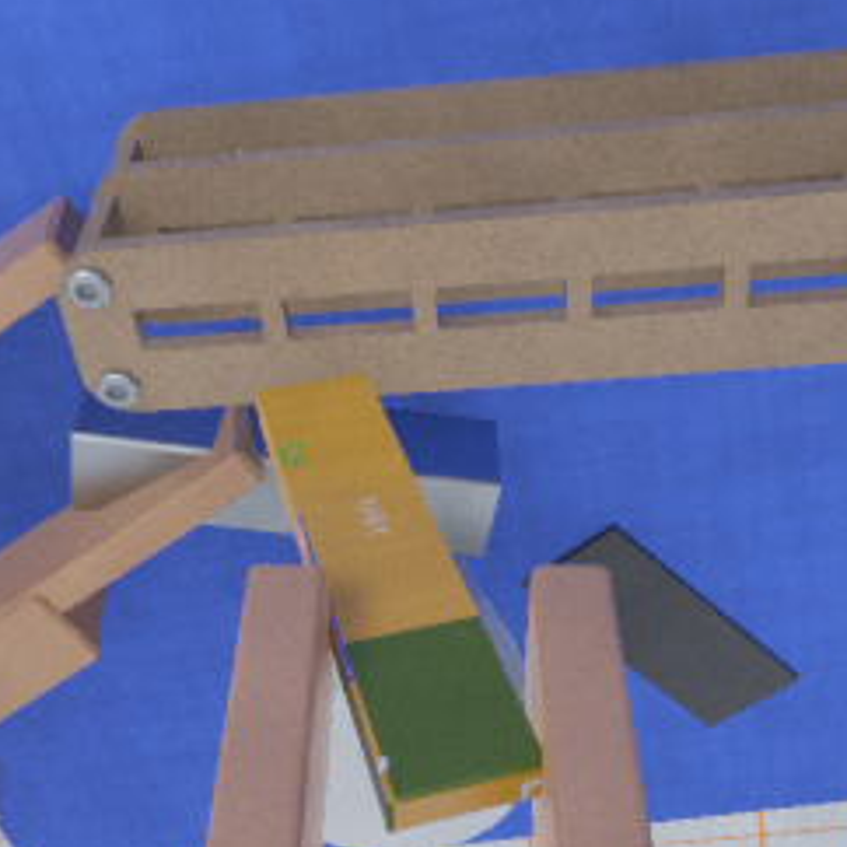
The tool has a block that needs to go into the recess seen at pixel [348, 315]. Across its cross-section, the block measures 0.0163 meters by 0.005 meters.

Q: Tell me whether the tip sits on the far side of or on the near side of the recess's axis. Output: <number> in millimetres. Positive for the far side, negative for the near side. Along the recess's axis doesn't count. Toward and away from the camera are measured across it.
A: 10
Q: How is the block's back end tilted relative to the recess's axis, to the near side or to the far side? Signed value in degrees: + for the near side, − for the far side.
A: 8
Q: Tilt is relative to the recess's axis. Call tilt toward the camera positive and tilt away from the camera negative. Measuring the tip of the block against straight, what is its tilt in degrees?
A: -8°
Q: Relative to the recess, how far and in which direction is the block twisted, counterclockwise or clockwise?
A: It's twisted 5° clockwise.
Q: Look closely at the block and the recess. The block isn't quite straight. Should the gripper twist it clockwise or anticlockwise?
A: anticlockwise
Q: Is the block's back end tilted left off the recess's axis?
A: No
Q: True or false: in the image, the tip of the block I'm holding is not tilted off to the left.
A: False
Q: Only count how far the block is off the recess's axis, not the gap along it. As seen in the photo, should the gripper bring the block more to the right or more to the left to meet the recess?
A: It should bring it more to the right.
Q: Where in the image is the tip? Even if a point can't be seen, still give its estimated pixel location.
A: (311, 393)
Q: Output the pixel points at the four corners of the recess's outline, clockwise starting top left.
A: (280, 299), (410, 289), (415, 332), (289, 341)
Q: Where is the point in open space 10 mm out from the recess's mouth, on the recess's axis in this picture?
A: (345, 357)
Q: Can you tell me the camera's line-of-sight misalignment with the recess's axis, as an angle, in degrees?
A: 36
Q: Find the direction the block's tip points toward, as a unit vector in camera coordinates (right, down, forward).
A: [-0.26, -0.47, 0.85]
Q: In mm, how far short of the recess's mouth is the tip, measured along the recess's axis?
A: 6 mm
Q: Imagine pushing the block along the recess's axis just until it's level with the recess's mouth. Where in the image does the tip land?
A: (314, 367)
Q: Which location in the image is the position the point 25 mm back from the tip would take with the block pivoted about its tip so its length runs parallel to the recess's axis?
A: (297, 514)
